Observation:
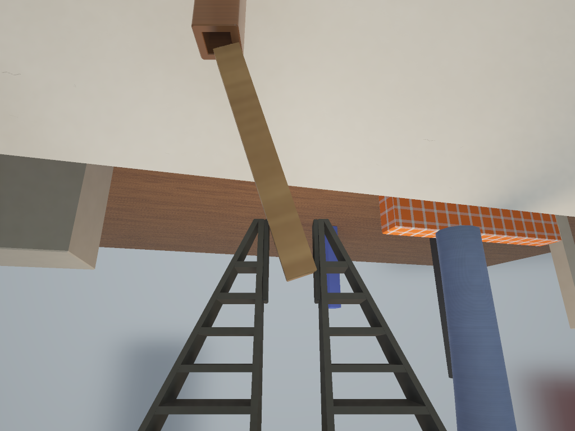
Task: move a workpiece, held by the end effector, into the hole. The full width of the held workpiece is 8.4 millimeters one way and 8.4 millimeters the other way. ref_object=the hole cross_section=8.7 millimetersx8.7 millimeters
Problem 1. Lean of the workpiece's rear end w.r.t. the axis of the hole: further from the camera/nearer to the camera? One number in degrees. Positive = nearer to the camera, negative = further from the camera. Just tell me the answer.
-1
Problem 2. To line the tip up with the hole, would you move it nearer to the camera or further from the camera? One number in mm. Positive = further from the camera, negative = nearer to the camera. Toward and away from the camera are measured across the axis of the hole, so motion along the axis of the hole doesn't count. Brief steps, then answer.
Tip at (227,54), hole at (218,43)
Gap along the axis ≈ 2.6 mm
Pushed straight in, it lands at (228,47)
Its miss has a component of 2.4 px further from the camera
Scale that way ≈ 2.37 px/mm
Offset = 2.4 / 2.37 = 1.0 mm
Answer: -1.0
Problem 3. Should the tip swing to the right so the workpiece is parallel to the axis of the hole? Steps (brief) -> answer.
Tip at (227,54)
50 mm back along its center line: (273,192)
If it were straight, that would be at (217,195)
The difference has a component of 56.1 px to the right
At about 3.5 px/mm, that's 56.1 / 3.5 = 16.0 mm
Its rear end leans asin(16.0 / 50) = 19° that way, so its tip points to the left
Answer: yes
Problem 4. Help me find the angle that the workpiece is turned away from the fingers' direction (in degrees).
20 degrees
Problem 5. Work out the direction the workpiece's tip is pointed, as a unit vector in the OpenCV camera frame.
[-0.31, -0.92, 0.23]
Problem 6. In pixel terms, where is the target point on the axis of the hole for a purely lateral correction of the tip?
(218,50)
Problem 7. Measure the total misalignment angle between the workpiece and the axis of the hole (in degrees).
19 degrees
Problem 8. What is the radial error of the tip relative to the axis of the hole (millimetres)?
3.3 mm
